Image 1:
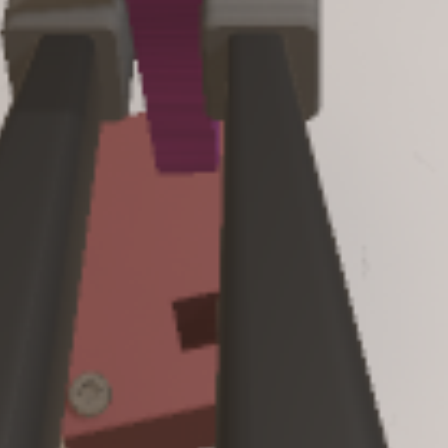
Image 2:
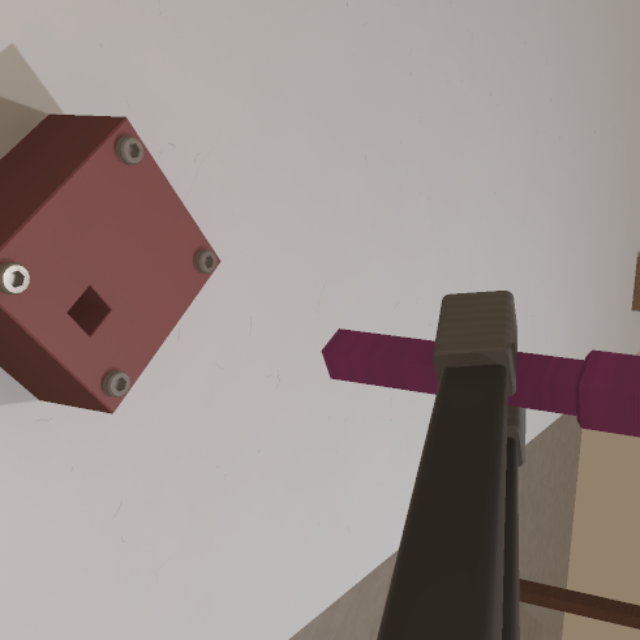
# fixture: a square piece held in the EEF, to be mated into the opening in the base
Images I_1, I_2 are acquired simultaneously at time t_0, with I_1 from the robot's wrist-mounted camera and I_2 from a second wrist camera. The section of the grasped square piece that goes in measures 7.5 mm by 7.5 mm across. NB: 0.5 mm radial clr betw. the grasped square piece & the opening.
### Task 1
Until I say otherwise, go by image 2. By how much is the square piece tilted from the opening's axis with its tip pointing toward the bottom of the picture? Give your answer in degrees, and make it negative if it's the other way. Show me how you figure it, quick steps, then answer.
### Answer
Tip at [334, 353]
50 mm back along its center line: [568, 386]
If it were straight, that would be at [568, 386]
The difference has a component of 0.0 px toward the bottom of the picture
At about 5.33 px/mm, that's 0.0 / 5.33 = 0.0 mm
Its tail end leans asin(0.0 / 50) = 0° that way
Answer: 0
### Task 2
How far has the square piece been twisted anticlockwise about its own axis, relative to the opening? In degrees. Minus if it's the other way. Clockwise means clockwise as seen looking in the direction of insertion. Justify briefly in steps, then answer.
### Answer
Across its tip, its midline runs from [330, 339] to [339, 367]
Matched to the opening, that would run from [328, 342] to [340, 364]
So it's rolled about 13° clockwise
Answer: -13
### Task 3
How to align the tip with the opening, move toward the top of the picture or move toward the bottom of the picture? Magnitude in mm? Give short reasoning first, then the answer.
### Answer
Tip at [334, 353], opening at [90, 311]
Gap along the axis ≈ 65.1 mm
Pushed straight in, it lands at [90, 319]
Its miss has a component of 8.1 px toward the bottom of the picture
Scale that way ≈ 4.29 px/mm
Offset = 8.1 / 4.29 = 1.9 mm
Answer: 1.9 mm up
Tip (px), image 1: [188, 145]
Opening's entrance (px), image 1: [202, 320]
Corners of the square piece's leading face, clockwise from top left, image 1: [159, 118], [219, 118], [218, 173], [156, 173]
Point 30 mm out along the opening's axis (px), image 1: [191, 248]
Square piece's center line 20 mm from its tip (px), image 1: [177, 64]
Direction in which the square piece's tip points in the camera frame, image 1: [0.03, 0.56, 0.83]
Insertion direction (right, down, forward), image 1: [0.03, 0.56, 0.83]
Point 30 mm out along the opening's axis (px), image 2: [196, 325]
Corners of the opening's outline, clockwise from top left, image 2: [90, 285], [111, 309], [90, 336], [67, 312]
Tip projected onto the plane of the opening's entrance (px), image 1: [212, 326]
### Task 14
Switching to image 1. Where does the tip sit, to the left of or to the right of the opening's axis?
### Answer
Right
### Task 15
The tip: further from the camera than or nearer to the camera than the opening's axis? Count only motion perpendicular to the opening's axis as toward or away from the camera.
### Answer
Nearer
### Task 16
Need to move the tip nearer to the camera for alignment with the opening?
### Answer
No
